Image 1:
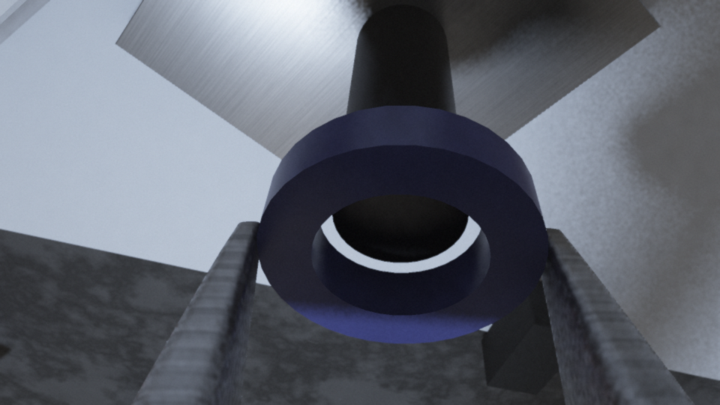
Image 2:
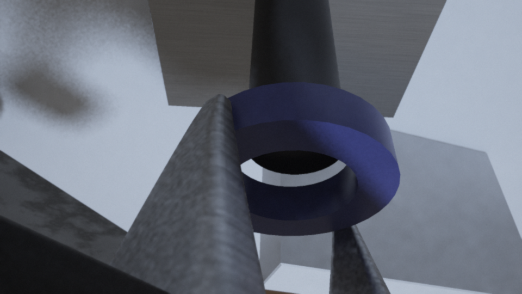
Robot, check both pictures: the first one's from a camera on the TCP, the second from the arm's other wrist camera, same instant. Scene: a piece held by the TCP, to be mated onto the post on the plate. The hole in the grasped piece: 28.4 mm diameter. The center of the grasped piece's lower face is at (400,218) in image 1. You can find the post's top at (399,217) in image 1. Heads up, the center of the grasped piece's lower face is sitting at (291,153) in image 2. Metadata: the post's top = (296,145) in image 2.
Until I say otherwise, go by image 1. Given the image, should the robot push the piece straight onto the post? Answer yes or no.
Yes. It's lined up and straight, so slide it straight on.
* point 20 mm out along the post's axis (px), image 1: (398,309)
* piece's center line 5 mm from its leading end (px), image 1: (400,239)
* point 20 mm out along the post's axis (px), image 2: (298,222)
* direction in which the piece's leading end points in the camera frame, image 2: [0.02, -0.79, 0.62]
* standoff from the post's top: 1.7 mm
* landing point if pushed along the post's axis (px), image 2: (291,148)
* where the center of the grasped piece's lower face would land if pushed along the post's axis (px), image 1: (400,211)
